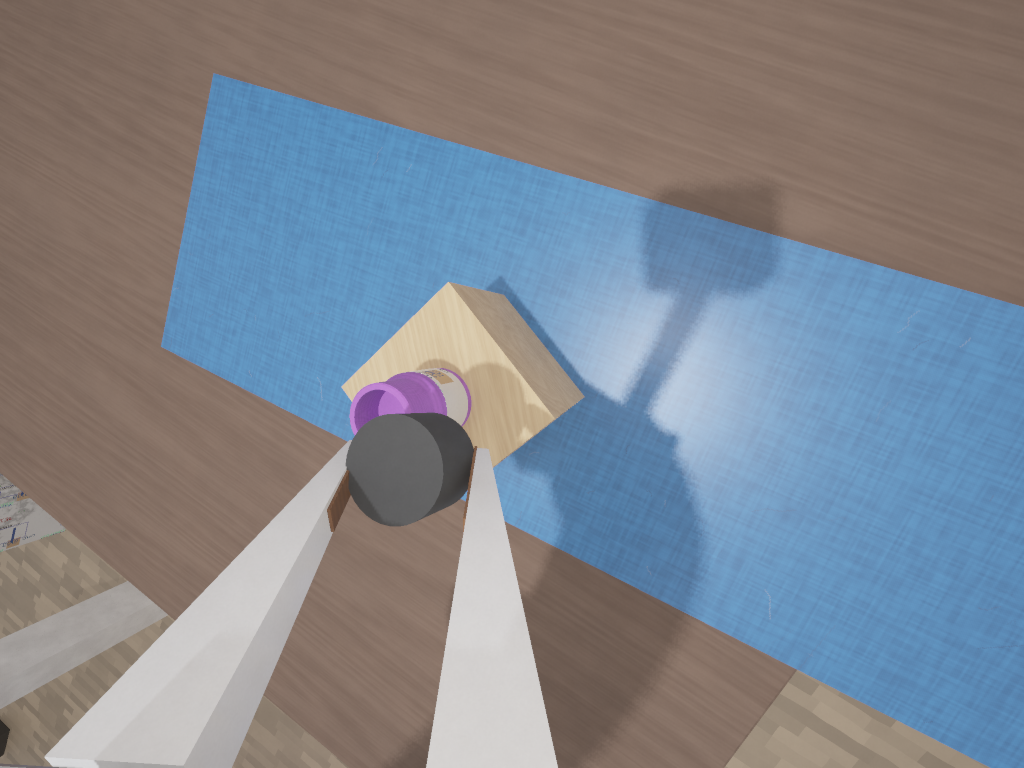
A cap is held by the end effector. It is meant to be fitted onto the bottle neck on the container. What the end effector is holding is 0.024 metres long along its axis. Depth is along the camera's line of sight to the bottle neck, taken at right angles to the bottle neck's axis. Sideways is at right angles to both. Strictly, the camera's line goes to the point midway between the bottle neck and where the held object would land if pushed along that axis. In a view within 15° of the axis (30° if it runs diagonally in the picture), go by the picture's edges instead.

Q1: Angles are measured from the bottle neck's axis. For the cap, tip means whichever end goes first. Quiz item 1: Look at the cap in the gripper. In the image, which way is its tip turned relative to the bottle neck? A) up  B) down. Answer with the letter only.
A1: B
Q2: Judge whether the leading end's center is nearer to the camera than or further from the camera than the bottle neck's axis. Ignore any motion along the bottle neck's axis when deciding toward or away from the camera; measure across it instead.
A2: nearer
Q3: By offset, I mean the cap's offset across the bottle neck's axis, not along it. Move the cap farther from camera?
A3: Yes
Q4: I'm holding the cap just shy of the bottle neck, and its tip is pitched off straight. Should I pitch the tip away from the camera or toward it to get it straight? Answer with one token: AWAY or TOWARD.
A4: TOWARD
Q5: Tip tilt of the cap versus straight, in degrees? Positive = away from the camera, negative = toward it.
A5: +3°
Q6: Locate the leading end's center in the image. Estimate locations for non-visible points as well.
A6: (431, 460)
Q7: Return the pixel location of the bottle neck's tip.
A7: (379, 419)
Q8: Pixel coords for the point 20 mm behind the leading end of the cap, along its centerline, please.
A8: (399, 468)
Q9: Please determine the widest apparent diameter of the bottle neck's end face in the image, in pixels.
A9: 70 px
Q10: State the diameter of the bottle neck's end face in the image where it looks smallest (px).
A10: 59 px
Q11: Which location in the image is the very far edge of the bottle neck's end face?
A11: (352, 430)
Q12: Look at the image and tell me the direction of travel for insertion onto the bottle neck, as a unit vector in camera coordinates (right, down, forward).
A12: [0.31, -0.10, 0.94]
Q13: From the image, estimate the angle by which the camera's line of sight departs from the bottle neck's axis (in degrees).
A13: 35 degrees
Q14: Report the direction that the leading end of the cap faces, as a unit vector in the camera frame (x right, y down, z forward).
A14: [0.31, 0.04, 0.95]
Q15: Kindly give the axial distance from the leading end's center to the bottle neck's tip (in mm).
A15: 9.1 mm
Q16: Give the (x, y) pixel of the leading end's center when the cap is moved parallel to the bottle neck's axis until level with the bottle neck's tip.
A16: (443, 454)
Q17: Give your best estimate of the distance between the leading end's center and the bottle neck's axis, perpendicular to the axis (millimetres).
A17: 27.8 mm
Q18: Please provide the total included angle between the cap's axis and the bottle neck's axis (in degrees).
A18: 8 degrees
